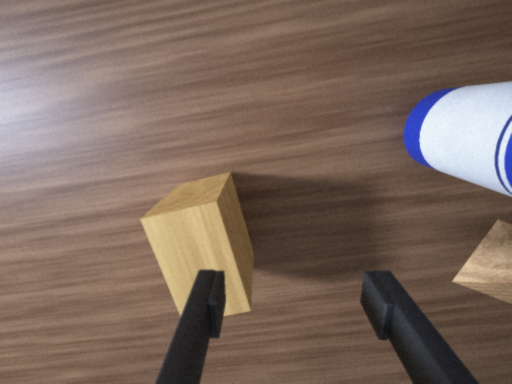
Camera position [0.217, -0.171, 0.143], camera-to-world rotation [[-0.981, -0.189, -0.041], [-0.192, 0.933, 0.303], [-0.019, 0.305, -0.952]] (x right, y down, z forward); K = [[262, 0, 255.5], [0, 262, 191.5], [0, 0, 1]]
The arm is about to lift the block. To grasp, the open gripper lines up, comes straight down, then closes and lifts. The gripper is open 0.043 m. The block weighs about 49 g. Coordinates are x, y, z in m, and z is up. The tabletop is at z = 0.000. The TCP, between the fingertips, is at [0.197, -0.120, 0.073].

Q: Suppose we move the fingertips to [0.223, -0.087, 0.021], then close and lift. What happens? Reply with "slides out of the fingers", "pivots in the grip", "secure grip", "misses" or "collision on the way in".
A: secure grip

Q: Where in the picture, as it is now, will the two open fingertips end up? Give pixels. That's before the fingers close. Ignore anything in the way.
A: [180, 266] and [260, 266]

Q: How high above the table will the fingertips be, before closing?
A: 0.021 m

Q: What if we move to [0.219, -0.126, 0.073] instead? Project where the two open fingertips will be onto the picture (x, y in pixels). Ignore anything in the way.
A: [158, 258] and [297, 259]

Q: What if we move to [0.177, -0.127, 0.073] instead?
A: [290, 277] and [429, 278]

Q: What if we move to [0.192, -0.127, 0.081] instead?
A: [241, 288] and [396, 289]

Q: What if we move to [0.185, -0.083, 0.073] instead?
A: [239, 375] and [358, 377]
